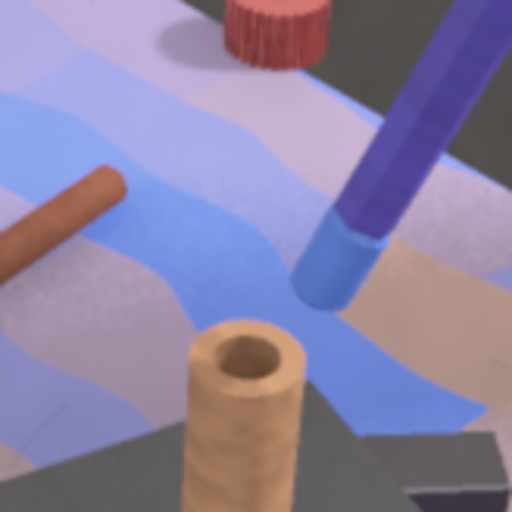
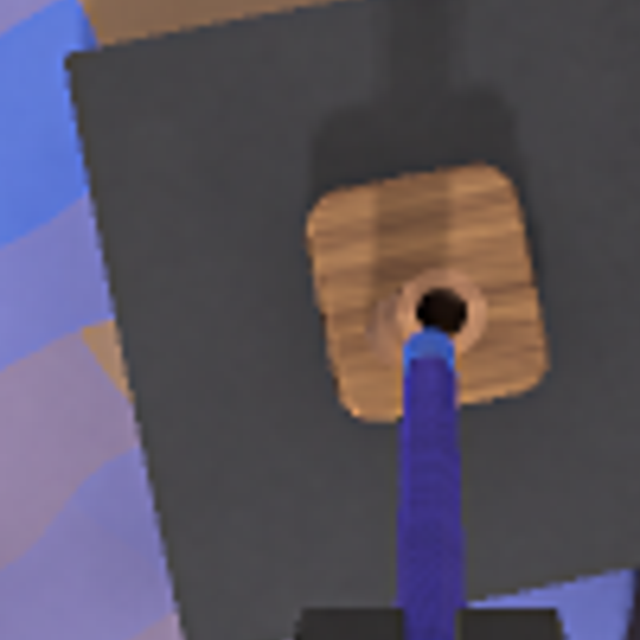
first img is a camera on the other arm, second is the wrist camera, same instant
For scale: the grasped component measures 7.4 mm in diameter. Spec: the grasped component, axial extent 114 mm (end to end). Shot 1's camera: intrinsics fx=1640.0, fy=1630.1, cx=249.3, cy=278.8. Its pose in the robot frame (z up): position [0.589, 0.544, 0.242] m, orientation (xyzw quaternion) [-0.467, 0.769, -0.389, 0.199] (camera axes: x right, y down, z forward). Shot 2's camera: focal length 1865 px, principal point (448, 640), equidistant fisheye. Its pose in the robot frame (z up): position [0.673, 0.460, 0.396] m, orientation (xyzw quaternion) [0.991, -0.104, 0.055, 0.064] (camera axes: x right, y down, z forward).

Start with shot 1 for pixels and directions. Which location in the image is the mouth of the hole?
(247, 357)
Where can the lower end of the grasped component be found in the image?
(316, 294)
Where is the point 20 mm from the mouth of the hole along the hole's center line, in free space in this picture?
(258, 216)
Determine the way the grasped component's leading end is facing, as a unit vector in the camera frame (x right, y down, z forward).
[-0.41, 0.72, 0.56]
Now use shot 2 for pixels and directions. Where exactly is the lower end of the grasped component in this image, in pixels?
(429, 351)
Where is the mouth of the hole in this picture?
(442, 312)
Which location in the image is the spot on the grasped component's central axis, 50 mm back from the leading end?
(429, 483)
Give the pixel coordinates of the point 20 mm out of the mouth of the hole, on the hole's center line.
(459, 304)
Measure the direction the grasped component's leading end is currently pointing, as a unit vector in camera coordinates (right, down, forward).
[-0.01, -0.45, 0.89]
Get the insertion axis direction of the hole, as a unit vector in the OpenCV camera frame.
[-0.12, -0.12, 0.99]
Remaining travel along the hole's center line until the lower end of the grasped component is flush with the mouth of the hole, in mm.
10.5 mm
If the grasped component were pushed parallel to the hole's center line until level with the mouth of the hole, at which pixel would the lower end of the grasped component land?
(421, 354)
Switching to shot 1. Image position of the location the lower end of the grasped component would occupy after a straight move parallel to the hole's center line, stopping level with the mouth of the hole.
(308, 366)
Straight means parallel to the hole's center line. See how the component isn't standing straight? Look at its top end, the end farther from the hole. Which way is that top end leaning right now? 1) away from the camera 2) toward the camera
1
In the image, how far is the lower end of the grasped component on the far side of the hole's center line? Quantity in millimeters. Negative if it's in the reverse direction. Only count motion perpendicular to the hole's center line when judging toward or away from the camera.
-0.6
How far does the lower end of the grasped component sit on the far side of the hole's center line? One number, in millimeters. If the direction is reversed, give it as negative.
-0.6
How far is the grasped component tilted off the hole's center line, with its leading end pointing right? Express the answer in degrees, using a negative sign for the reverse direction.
-21
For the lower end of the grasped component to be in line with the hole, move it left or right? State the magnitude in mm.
left, 7.0 mm
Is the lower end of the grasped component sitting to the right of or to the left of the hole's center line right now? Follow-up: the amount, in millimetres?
right, 7.0 mm
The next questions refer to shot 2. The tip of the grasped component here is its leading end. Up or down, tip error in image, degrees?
Up 20°
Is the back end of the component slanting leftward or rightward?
It slants leftward.
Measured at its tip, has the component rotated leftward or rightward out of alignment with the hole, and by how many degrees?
Rightward, 6°
